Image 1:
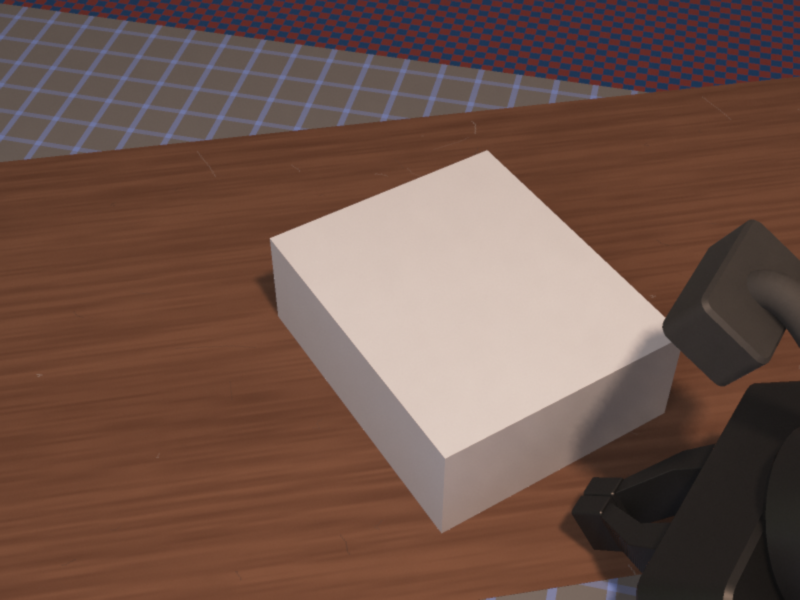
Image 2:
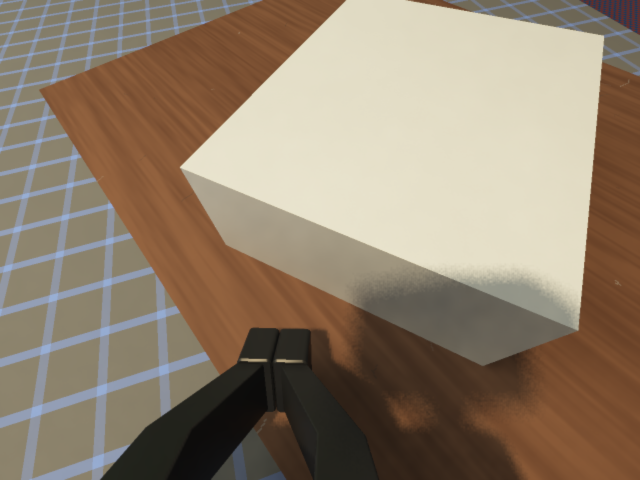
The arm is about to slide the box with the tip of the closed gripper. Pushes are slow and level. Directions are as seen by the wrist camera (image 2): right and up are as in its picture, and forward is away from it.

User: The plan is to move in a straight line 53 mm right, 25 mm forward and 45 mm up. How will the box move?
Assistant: It slides, and turns counterclockwise by about 15° (seen from above).

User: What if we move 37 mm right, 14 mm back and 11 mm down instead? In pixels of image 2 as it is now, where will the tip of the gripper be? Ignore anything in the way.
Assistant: [394, 405]

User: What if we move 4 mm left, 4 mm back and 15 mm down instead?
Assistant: [268, 399]
